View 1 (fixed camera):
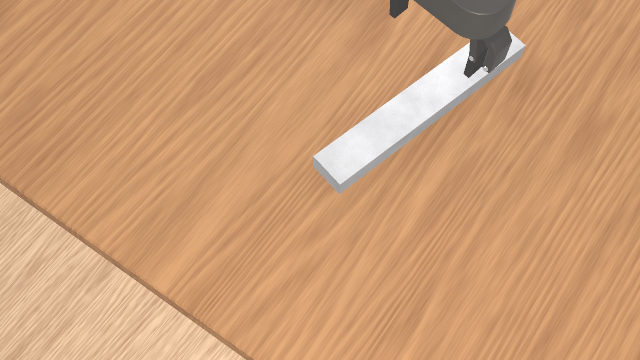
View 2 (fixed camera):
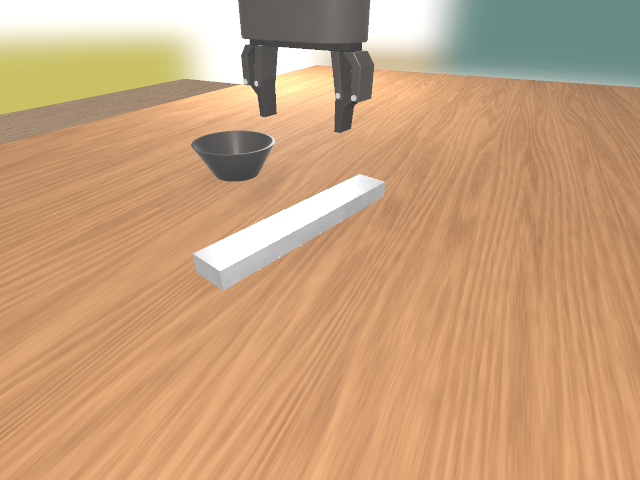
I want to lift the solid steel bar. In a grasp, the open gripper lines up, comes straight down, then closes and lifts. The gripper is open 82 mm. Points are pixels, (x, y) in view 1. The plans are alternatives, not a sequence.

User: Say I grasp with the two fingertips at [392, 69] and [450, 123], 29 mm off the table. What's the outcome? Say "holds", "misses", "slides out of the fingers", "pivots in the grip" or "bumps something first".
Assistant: misses

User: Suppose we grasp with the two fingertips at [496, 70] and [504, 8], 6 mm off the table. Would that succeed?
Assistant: No
